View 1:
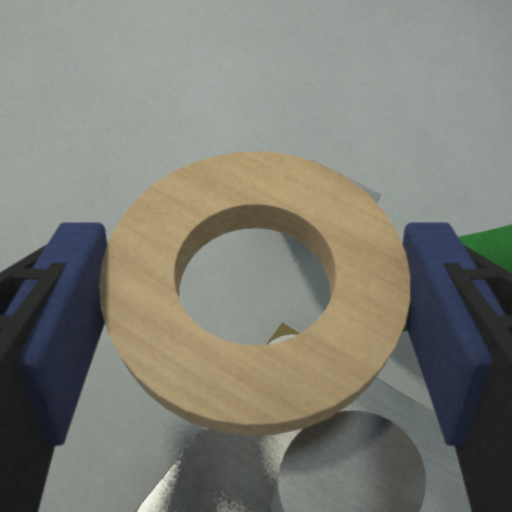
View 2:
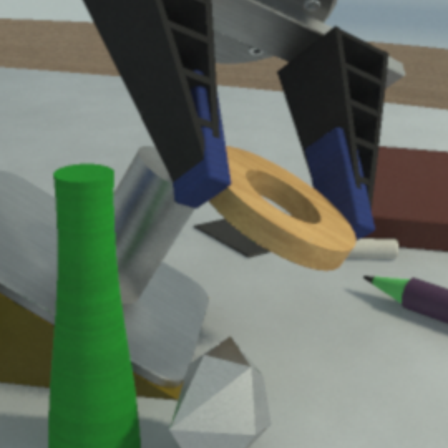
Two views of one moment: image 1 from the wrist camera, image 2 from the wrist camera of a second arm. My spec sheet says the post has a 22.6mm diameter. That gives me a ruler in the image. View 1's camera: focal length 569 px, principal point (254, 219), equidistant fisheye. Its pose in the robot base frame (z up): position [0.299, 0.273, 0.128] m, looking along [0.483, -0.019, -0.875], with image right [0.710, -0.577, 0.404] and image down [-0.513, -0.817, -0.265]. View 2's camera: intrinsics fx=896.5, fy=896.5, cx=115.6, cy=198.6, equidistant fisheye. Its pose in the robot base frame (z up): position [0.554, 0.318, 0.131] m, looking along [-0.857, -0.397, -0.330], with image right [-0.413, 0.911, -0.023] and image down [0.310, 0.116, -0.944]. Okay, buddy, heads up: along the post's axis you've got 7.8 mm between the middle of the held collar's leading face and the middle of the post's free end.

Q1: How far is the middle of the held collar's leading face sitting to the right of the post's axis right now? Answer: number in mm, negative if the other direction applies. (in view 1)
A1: -21.7

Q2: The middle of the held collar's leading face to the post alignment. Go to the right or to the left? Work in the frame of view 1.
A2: right

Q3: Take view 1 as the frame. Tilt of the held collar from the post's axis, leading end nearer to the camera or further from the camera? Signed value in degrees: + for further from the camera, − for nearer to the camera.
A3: 0

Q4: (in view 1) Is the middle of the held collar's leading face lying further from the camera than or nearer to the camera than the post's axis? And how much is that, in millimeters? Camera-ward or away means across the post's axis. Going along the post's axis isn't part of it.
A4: further, 23.7 mm

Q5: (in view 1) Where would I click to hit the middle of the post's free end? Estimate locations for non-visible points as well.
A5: (353, 480)

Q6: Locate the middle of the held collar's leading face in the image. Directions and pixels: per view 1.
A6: (254, 291)

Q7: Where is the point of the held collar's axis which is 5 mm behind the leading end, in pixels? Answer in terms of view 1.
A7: (254, 275)

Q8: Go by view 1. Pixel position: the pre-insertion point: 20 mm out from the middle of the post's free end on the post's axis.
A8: (380, 454)

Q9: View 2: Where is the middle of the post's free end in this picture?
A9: (173, 168)

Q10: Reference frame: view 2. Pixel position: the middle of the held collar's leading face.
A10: (270, 216)

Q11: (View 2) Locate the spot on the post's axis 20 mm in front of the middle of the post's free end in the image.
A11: (208, 110)

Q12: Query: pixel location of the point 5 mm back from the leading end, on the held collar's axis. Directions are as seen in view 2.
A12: (280, 201)

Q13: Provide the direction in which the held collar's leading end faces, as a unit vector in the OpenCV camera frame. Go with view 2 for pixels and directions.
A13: [-0.46, 0.80, 0.39]

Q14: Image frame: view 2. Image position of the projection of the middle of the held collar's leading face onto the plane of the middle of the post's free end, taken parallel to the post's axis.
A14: (255, 239)

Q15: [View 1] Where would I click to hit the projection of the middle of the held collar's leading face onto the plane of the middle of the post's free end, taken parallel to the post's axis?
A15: (254, 312)

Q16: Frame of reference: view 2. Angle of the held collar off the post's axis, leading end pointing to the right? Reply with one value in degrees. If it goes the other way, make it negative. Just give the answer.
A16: 0
